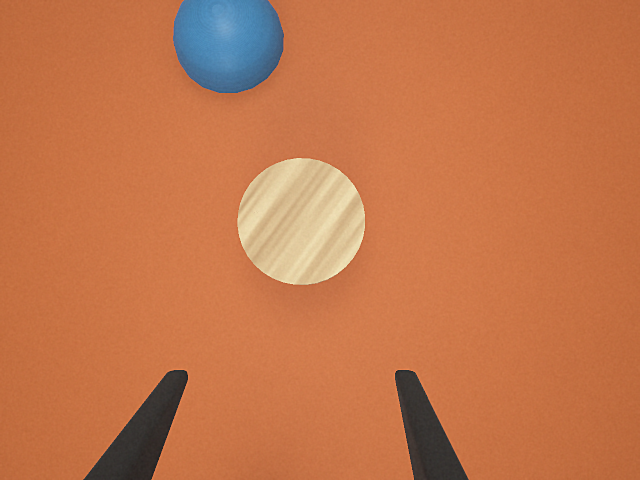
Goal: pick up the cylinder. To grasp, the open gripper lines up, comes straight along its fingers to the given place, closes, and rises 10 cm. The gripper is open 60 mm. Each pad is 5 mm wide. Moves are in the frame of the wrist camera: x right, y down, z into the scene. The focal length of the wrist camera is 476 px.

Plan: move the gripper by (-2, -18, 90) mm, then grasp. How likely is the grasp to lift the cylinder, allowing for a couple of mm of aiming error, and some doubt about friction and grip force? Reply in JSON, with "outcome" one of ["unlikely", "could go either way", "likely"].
{"outcome": "unlikely"}

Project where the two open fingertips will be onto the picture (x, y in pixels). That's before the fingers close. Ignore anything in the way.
(235, 285) and (361, 284)

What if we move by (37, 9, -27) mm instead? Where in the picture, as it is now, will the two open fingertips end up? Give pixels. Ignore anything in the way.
(315, 449) and (574, 449)

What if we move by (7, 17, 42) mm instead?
(235, 390) and (394, 389)

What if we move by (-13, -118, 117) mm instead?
(223, 93) and (335, 92)

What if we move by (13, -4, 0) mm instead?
(231, 362) and (439, 362)
